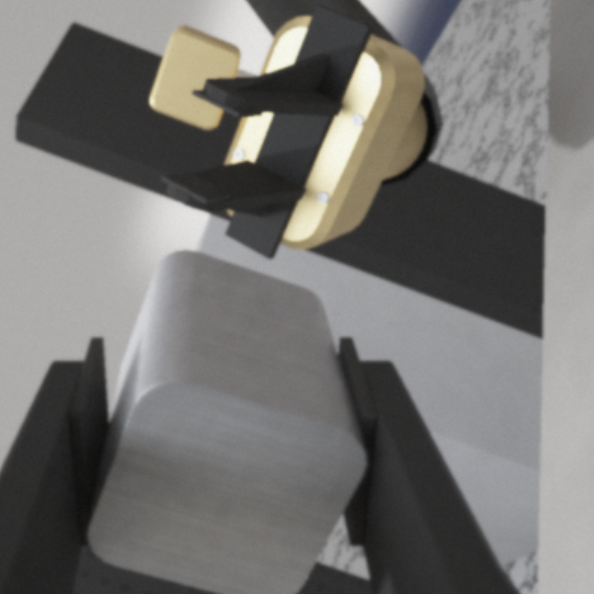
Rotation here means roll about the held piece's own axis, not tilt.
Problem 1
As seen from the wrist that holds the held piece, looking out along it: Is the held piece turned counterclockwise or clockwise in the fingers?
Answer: clockwise
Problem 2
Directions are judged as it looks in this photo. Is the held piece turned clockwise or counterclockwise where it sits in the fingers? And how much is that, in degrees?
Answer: clockwise, 20 degrees
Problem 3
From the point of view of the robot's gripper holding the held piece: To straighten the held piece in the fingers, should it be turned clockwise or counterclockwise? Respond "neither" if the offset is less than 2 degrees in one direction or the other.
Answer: counterclockwise
